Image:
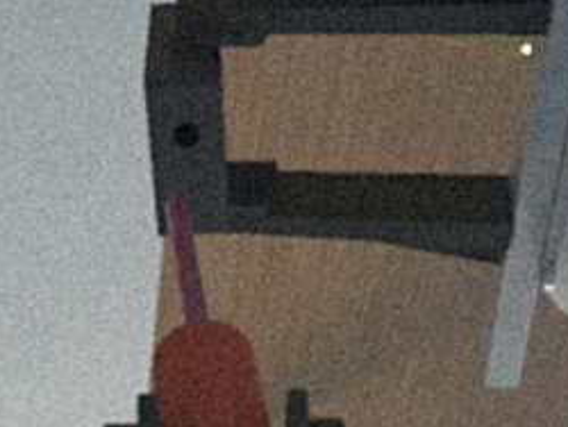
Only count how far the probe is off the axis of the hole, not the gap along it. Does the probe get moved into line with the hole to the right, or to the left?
right

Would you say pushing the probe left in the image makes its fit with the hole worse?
Yes

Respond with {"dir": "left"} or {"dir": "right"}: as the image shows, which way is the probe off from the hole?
{"dir": "left"}

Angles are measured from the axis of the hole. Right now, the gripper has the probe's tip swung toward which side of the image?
Left

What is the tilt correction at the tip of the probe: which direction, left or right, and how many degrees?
Right, 6°
